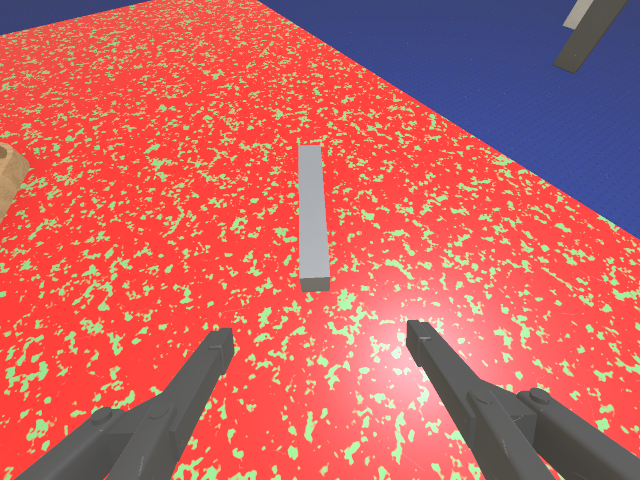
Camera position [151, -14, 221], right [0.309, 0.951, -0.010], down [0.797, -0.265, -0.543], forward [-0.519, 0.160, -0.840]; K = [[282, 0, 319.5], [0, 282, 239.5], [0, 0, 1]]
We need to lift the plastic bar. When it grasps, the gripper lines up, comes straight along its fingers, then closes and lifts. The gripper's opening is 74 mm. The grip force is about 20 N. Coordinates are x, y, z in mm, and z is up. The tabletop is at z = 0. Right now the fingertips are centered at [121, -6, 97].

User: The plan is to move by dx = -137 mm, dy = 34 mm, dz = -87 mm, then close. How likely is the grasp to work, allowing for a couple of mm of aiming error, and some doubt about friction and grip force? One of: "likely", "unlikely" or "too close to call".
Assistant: likely
